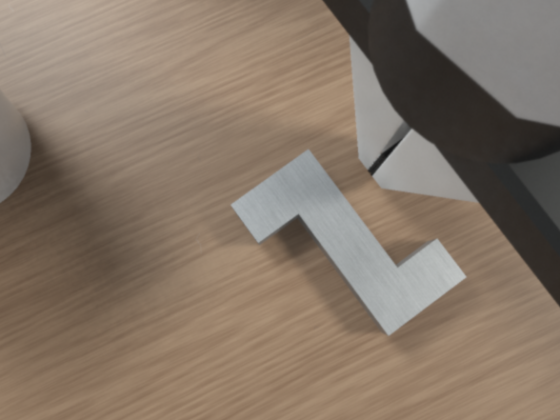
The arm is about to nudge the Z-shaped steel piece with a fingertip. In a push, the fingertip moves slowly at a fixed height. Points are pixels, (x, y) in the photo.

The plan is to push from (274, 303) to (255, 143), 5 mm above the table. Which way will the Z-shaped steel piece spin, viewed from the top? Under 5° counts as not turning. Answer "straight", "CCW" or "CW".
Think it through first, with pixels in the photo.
In the photo, it goes mostly up.
The center of mass is at (345, 242).
The push's line passes left of the center of mass.
Pushing up, left of the center of mass, turns it clockwise.
Answer: CW
